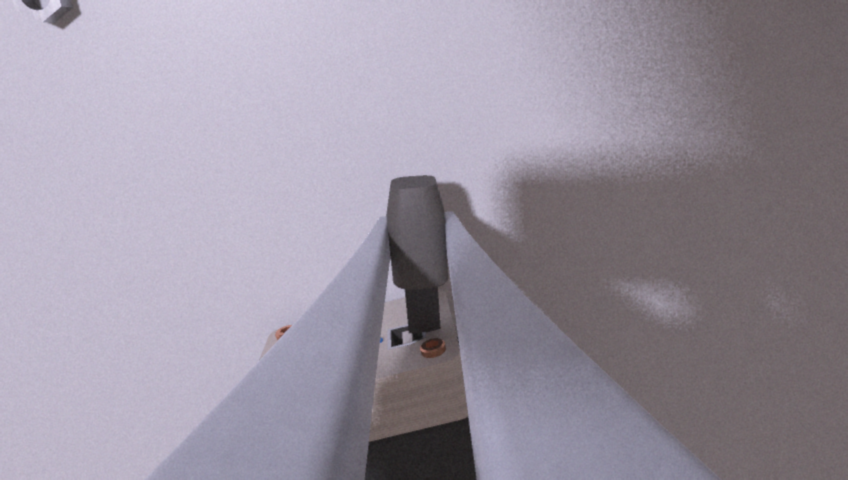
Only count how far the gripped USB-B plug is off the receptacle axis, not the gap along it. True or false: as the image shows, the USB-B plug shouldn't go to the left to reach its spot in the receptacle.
False

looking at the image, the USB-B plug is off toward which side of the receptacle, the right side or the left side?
the right side

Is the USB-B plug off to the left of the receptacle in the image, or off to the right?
It's off to the right.

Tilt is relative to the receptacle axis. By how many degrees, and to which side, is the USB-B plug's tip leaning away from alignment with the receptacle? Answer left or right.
9.1 degrees, left

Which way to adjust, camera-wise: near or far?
Far.

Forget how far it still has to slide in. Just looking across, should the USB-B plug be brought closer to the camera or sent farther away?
farther away

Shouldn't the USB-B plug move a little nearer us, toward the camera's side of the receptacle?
No
